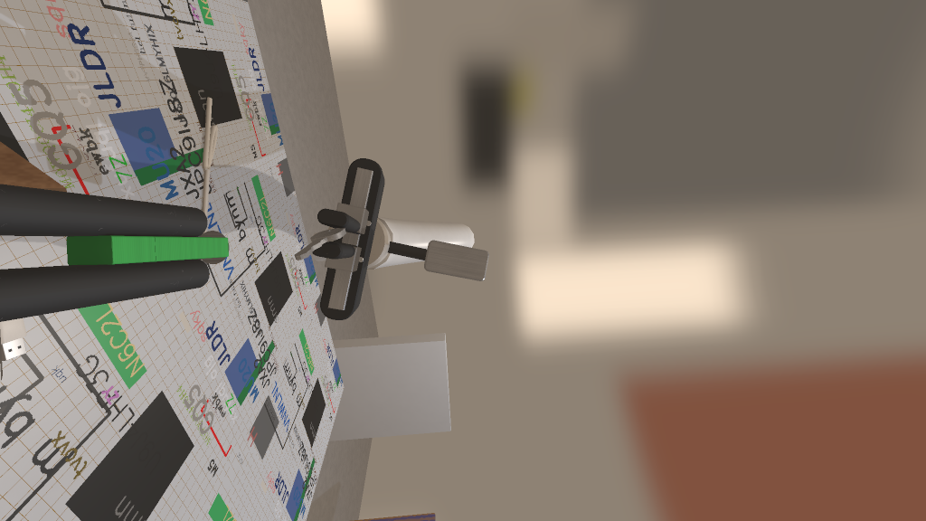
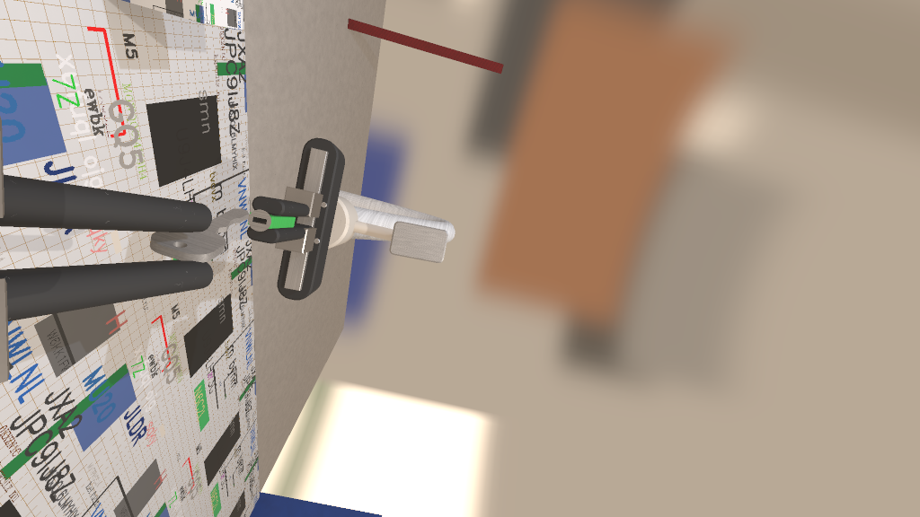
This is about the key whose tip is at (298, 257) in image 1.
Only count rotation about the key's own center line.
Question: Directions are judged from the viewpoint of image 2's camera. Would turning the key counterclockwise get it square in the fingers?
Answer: Yes
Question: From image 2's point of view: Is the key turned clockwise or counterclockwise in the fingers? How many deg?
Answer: Clockwise, 22°
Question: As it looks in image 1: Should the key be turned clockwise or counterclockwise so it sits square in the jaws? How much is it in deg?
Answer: Clockwise, 22°
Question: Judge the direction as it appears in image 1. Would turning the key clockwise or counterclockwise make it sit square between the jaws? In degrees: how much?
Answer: Clockwise, 22°
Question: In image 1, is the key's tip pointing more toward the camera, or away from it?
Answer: Toward
